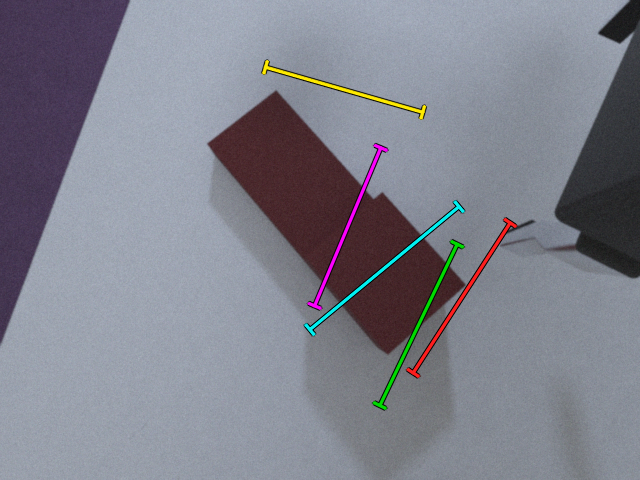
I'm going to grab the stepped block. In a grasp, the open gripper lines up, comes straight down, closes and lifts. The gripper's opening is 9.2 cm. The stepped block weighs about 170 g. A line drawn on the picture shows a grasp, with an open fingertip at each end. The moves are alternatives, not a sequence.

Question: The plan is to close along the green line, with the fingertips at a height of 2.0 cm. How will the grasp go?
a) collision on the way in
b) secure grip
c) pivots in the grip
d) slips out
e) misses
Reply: d

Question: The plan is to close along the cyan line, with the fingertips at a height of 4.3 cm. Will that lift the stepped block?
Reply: No
